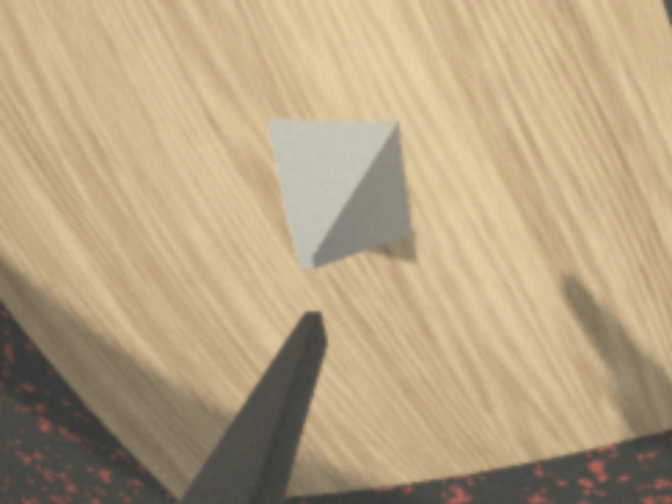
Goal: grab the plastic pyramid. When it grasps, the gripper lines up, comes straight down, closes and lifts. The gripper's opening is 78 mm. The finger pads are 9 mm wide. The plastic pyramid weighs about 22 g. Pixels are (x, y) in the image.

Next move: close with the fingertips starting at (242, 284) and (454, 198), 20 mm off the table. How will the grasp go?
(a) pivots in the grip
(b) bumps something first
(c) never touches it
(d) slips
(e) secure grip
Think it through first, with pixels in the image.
Way in: clear.
The fingers overlap it by 15 mm from their tips.
They meet a corner or a slope.
That's too steep for friction to hold.
Answer: d
